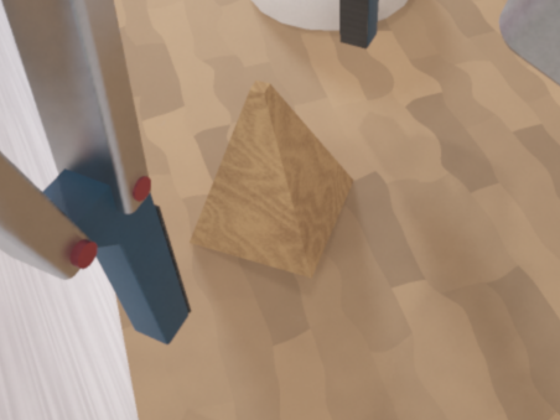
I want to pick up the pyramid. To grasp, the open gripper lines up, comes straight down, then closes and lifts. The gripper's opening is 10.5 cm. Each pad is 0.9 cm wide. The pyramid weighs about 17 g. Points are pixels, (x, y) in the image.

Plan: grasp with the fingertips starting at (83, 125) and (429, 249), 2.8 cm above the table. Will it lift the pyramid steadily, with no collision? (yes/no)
no
